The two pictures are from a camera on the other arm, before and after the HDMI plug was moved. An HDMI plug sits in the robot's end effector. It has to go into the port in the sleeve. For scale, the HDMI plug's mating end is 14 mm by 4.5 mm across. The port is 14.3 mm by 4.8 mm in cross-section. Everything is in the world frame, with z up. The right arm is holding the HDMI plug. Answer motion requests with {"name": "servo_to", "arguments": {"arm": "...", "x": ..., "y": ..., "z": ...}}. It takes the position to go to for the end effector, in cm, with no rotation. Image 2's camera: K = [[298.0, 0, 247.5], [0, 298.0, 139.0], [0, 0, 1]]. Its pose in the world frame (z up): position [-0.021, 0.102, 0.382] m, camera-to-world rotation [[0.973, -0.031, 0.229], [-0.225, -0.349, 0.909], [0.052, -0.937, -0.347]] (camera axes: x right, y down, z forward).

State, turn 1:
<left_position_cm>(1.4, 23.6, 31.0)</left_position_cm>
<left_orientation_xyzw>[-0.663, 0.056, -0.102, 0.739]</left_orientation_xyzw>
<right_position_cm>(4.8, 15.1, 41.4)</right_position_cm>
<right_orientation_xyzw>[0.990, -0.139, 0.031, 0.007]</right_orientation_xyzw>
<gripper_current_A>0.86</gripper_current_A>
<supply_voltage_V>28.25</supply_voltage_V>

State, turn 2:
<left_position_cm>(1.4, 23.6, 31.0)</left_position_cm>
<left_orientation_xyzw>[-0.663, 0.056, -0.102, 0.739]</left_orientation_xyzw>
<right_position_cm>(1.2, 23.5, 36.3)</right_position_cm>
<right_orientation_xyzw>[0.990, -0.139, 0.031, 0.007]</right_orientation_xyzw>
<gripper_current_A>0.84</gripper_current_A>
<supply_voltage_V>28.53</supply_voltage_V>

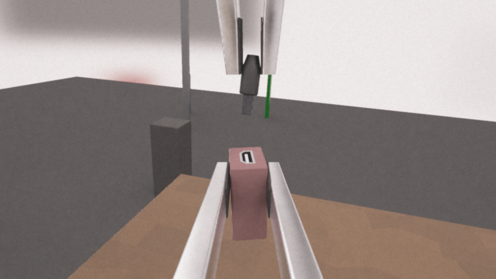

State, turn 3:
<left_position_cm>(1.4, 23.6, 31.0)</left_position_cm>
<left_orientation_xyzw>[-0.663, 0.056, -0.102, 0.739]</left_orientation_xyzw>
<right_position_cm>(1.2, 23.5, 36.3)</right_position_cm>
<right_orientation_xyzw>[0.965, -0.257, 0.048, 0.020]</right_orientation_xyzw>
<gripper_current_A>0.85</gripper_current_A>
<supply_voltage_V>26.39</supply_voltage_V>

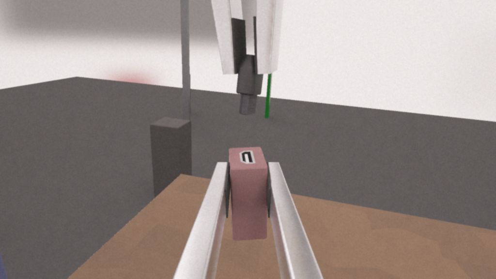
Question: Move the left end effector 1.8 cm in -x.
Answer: {"name": "servo_to", "arguments": {"arm": "left", "x": -0.4, "y": 23.6, "z": 31.0}}
